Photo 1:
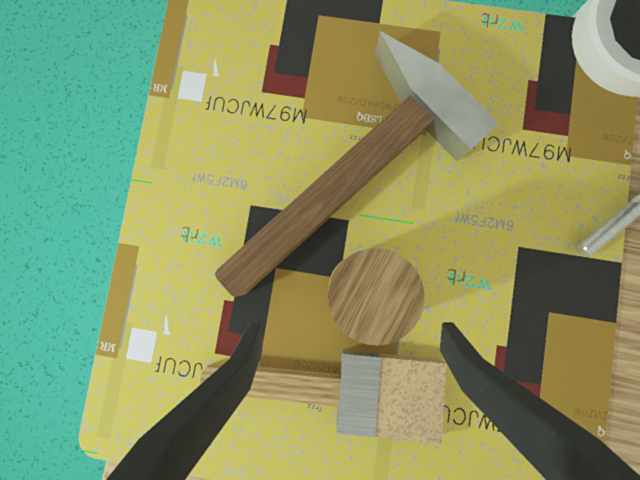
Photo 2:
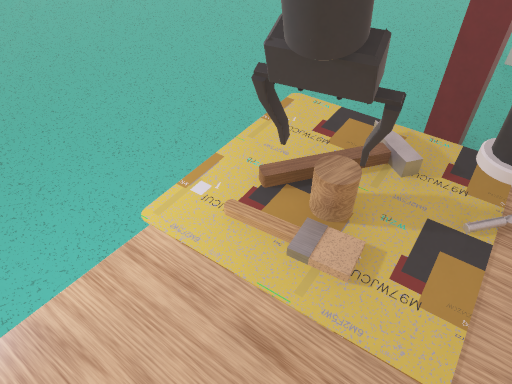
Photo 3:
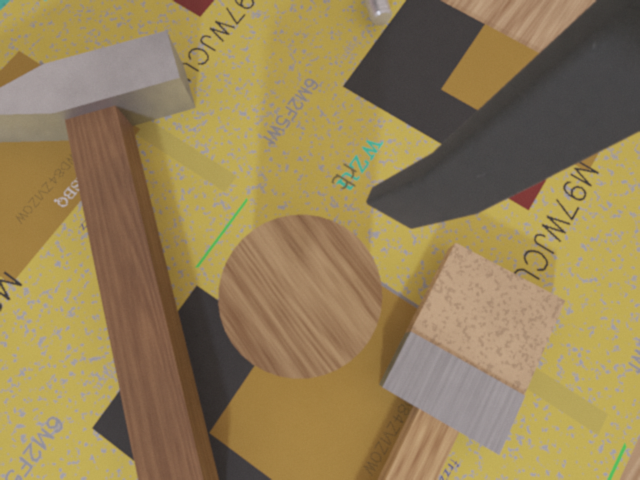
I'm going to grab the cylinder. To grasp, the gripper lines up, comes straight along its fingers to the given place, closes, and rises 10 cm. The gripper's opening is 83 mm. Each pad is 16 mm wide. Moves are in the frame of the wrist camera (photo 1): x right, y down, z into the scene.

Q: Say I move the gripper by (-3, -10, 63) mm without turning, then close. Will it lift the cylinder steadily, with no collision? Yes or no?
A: No

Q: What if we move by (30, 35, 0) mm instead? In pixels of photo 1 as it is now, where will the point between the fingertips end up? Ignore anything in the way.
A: (416, 413)

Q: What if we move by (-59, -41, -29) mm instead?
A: (202, 251)

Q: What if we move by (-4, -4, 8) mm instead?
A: (341, 324)

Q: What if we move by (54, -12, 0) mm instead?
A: (466, 311)
